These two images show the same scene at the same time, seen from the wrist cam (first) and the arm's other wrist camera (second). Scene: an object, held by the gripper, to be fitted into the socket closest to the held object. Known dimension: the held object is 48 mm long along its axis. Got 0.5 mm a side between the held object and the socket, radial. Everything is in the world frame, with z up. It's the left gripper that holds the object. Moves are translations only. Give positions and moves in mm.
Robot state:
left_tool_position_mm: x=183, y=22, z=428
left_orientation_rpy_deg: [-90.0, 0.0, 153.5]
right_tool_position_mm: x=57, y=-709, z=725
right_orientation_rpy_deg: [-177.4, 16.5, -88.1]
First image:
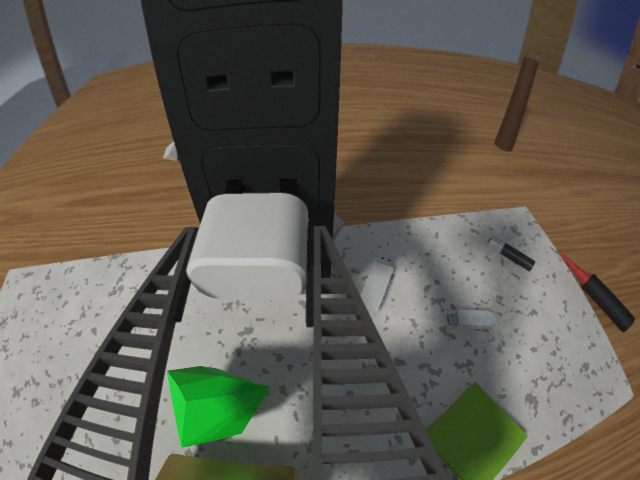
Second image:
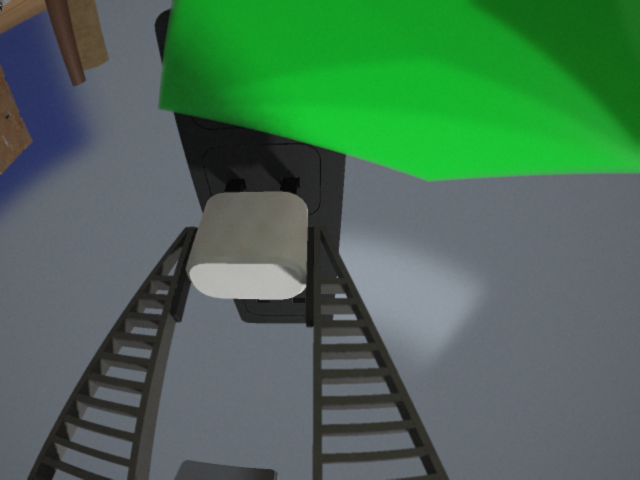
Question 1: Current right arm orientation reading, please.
[-177.4, 16.5, -88.1]
